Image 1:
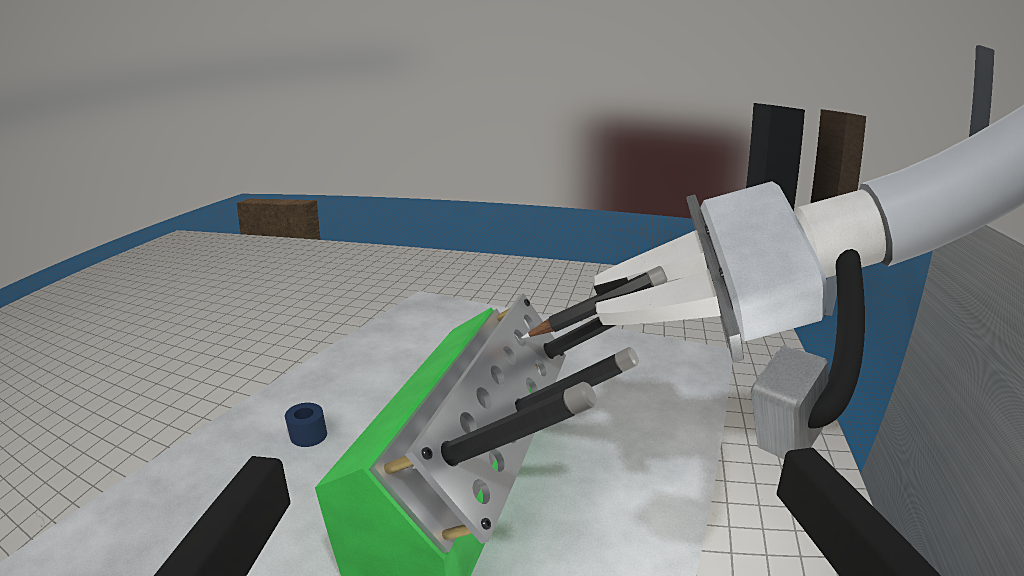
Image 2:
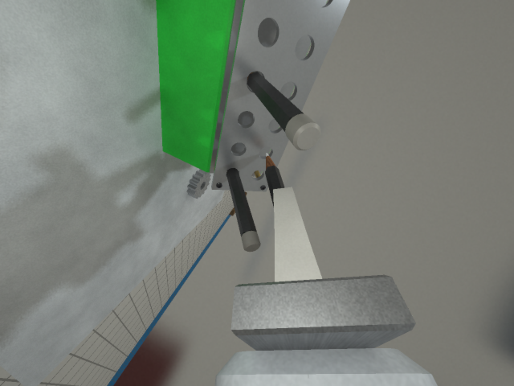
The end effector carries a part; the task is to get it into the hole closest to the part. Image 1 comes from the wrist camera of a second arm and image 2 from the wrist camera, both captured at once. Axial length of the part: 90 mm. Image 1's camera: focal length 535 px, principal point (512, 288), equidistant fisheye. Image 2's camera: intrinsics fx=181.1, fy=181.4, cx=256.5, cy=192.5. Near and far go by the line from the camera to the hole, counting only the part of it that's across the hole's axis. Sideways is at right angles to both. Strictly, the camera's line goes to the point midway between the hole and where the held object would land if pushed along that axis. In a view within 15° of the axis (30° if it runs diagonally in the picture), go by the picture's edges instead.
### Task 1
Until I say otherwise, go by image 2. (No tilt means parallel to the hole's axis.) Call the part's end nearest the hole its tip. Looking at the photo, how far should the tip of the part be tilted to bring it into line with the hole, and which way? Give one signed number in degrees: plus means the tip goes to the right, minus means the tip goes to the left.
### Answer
-8°
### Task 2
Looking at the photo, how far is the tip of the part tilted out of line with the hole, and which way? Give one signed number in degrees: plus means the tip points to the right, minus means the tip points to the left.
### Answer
8°
